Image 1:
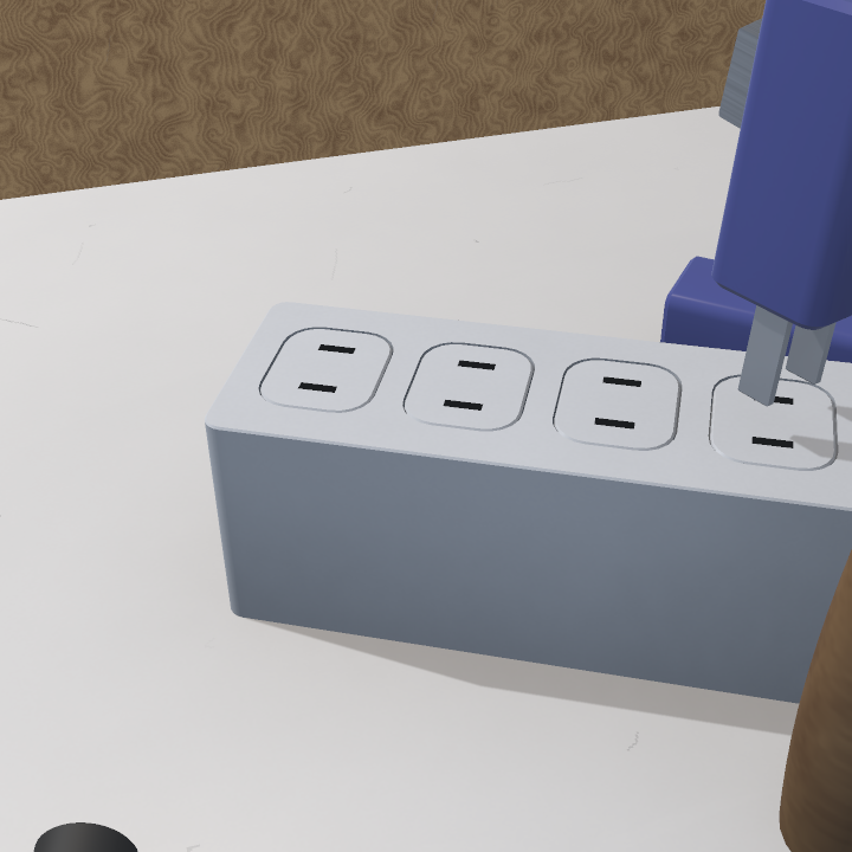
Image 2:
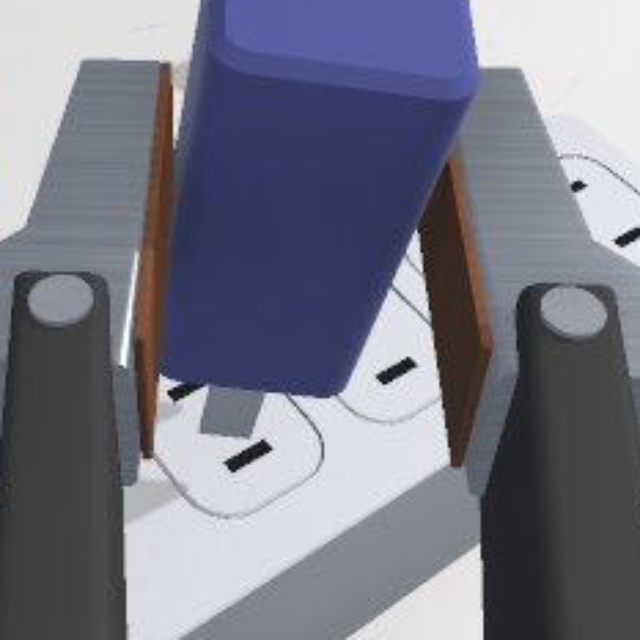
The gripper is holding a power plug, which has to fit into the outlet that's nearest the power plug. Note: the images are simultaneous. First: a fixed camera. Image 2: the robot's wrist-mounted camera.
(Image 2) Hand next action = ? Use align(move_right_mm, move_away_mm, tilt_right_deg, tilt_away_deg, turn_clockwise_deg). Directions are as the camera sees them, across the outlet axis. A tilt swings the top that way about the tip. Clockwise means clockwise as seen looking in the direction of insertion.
align(0.0, -0.1, -1, 6, -39)
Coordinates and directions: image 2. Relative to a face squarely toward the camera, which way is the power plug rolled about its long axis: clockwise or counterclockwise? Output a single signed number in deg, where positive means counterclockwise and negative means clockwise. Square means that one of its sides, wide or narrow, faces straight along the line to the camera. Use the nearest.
12
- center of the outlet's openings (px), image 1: (773, 420)
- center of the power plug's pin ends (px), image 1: (779, 387)
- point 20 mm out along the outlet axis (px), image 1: (791, 321)
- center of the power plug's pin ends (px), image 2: (226, 388)
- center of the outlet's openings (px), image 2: (219, 420)
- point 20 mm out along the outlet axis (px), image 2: (242, 322)
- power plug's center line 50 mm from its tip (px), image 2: (306, 111)
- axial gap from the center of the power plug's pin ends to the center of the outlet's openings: 6.9 mm
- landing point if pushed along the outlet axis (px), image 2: (218, 419)
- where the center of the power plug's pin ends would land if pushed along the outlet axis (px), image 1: (773, 420)
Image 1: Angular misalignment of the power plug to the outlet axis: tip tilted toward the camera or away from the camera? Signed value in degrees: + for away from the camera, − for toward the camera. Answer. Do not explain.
-5
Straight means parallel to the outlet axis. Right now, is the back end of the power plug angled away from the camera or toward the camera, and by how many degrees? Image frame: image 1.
Away from the camera, 5 degrees
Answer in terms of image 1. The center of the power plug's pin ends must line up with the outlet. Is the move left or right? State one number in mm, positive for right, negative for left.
0.0
